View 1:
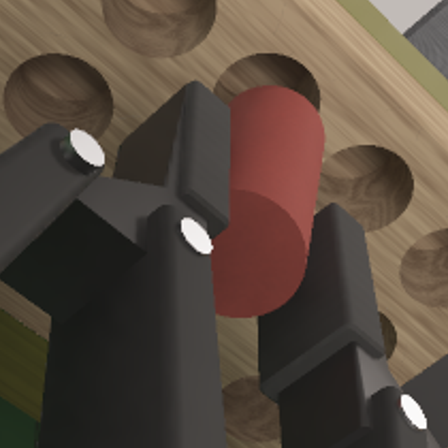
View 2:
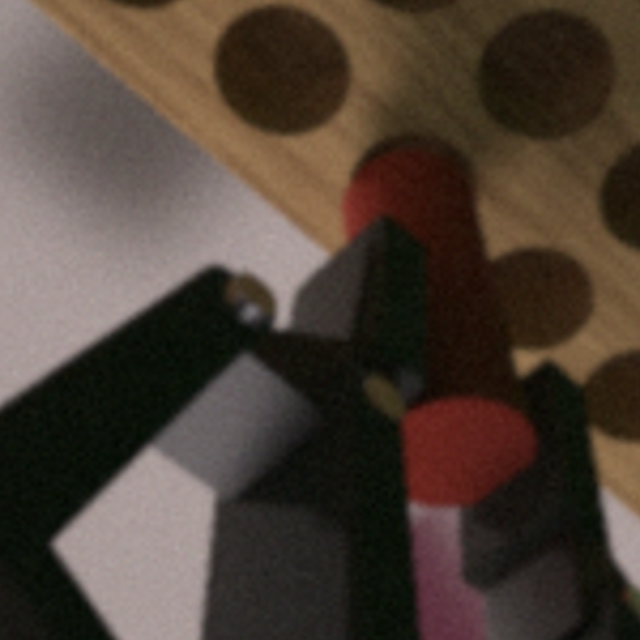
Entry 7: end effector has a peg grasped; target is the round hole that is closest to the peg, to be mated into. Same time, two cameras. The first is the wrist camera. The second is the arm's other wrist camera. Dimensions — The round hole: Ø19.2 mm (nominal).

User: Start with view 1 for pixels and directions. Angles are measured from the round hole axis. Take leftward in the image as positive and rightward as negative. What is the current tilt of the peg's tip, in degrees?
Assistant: -7.7°
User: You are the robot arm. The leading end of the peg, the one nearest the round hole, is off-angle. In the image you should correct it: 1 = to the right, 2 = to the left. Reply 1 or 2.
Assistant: 2
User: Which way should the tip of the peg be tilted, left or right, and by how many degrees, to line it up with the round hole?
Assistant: Left, 7.7 degrees
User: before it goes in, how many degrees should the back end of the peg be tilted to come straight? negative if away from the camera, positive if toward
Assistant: -10.4°
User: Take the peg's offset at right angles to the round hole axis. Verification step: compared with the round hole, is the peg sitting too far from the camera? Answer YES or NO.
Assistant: YES
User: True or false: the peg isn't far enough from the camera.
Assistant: False
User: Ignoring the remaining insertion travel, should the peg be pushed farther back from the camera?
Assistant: No.
